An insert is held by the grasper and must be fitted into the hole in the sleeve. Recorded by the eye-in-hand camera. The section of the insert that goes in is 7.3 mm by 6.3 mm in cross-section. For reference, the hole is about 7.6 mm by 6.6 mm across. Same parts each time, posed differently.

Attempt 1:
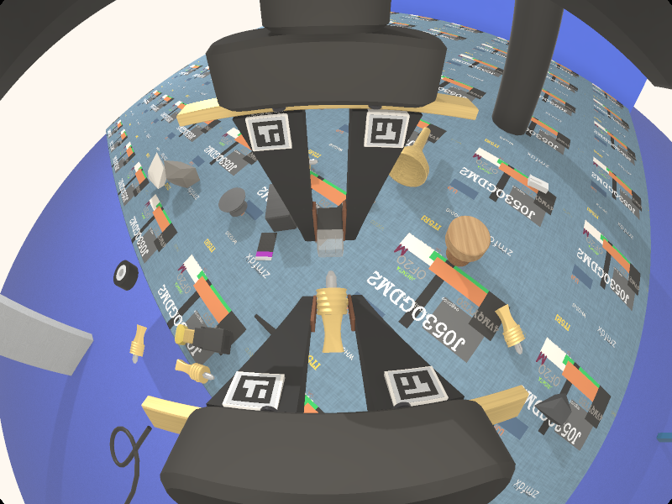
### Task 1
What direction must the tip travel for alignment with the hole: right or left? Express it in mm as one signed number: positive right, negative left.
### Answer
0

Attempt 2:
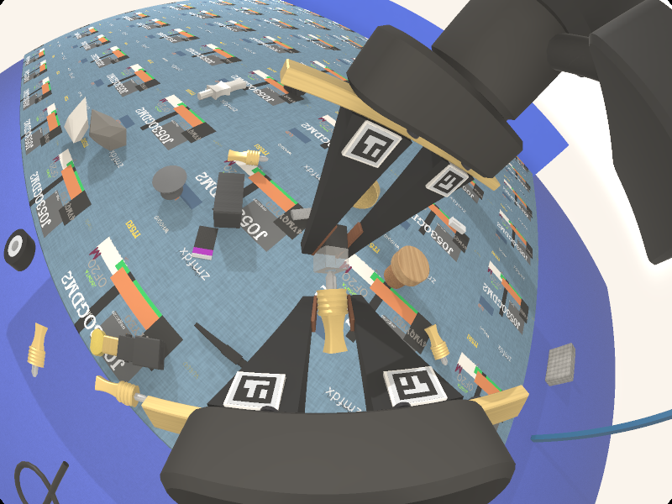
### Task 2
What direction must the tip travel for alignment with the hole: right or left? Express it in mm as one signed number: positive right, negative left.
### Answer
0

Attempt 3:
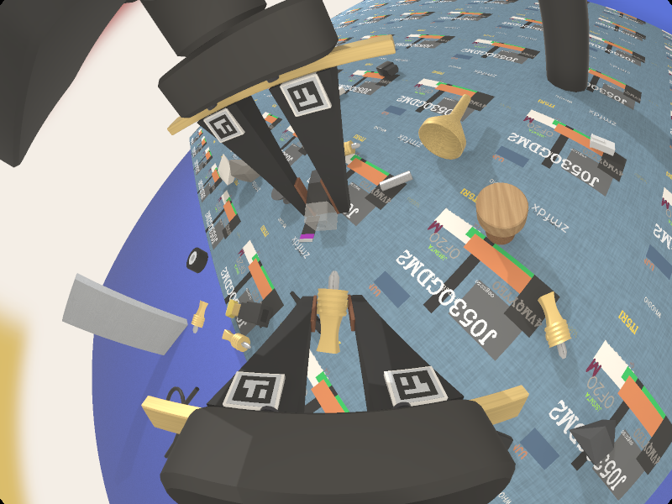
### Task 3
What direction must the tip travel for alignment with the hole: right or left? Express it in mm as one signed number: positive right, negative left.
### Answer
-11
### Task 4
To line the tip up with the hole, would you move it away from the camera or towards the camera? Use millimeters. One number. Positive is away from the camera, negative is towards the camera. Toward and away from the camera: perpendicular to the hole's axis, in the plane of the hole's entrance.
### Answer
1

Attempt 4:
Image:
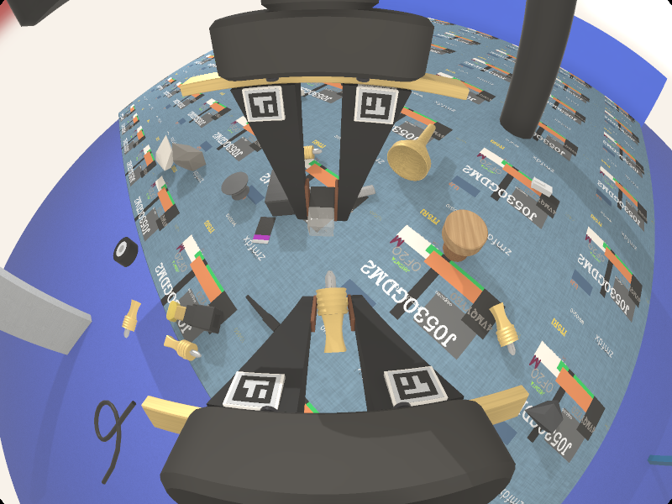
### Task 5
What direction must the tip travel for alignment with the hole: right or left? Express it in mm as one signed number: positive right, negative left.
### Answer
-7
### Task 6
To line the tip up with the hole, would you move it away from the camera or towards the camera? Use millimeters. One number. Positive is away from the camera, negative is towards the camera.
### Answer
-3

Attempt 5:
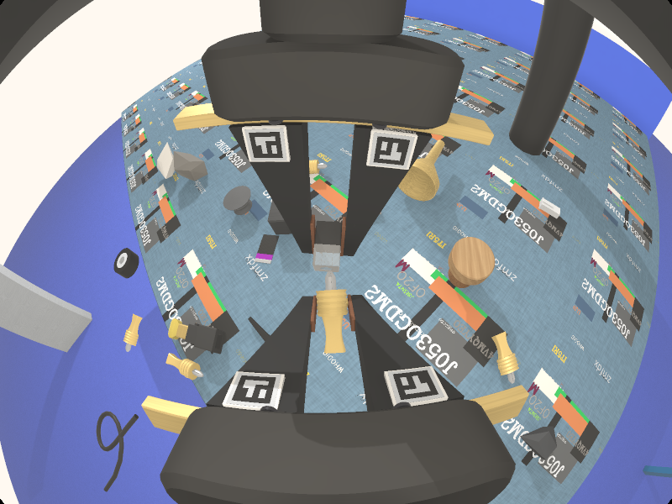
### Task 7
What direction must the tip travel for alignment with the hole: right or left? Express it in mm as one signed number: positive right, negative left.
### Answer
-2

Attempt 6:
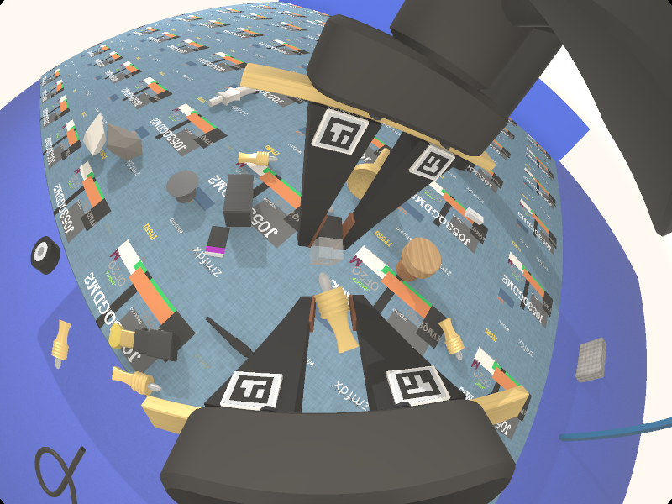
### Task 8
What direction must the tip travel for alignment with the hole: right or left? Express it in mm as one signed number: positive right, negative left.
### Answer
3

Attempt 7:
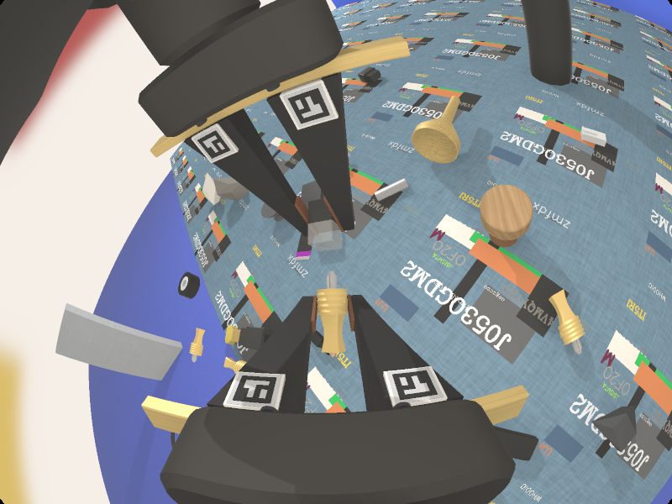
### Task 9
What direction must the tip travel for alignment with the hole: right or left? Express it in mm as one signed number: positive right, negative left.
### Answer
-3
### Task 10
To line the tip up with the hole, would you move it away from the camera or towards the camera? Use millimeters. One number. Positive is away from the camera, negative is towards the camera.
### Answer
-7

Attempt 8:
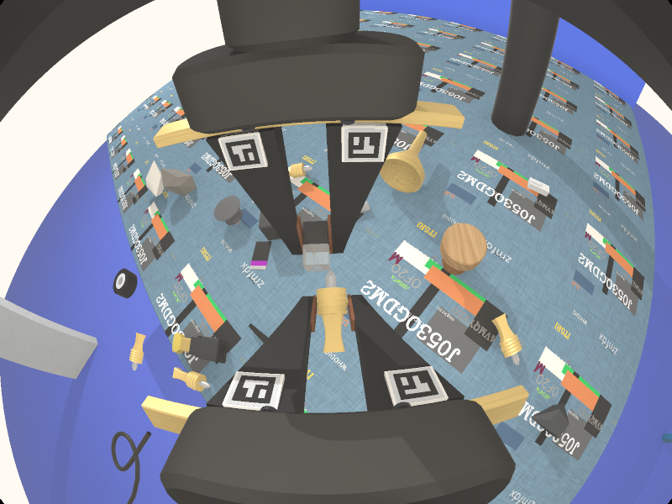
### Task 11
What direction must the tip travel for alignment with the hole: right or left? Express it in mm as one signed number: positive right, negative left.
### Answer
-8
